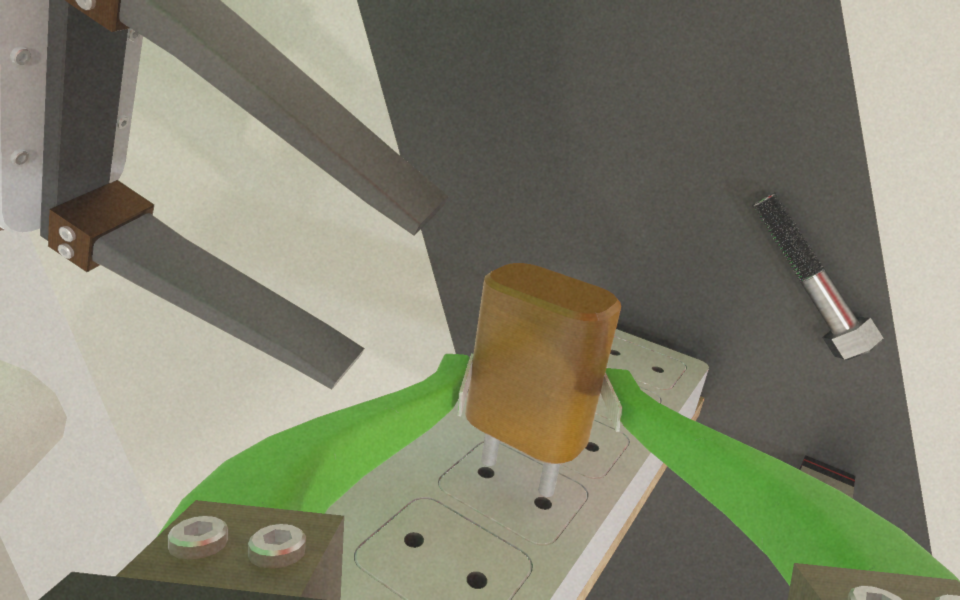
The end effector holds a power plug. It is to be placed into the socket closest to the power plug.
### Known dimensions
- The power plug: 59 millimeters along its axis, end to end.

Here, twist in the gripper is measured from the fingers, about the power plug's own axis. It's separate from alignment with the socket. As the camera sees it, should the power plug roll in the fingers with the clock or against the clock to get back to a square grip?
against the clock
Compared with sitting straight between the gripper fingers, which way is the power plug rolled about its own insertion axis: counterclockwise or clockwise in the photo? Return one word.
clockwise
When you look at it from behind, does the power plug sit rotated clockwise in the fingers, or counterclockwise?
clockwise
